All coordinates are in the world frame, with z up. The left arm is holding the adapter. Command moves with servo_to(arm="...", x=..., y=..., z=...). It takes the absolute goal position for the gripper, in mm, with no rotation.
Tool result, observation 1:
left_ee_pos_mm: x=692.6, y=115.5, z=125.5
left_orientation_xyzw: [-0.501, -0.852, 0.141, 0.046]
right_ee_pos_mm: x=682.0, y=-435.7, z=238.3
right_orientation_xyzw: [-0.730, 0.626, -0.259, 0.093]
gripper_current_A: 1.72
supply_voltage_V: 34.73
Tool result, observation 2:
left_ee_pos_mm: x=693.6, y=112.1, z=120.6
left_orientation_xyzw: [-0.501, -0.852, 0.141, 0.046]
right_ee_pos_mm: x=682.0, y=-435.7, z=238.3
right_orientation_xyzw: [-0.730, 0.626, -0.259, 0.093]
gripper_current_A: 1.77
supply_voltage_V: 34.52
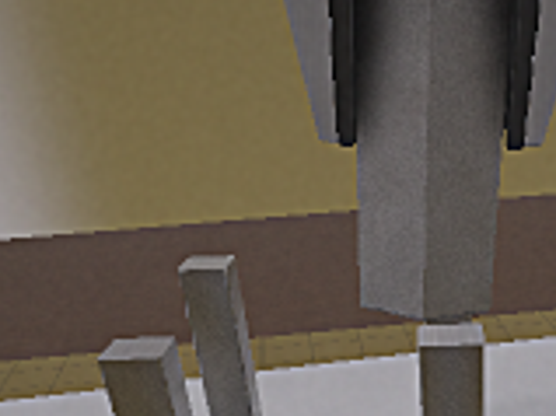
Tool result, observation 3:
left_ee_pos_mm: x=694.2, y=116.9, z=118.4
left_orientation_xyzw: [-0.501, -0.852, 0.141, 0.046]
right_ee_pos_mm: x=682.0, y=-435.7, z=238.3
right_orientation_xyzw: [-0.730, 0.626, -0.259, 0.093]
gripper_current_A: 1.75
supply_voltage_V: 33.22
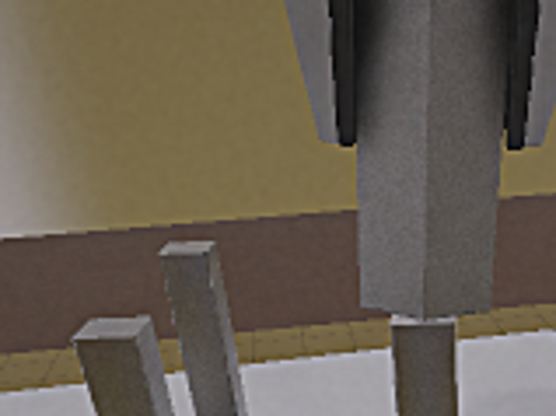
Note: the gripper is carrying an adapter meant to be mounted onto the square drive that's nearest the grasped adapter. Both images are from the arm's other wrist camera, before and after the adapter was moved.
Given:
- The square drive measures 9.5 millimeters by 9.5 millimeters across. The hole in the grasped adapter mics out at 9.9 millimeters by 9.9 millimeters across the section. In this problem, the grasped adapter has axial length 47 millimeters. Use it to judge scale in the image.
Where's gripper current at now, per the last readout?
1.75 A
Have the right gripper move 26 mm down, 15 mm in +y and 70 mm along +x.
servo_to(arm="right", x=752.0, y=-420.7, z=212.3)
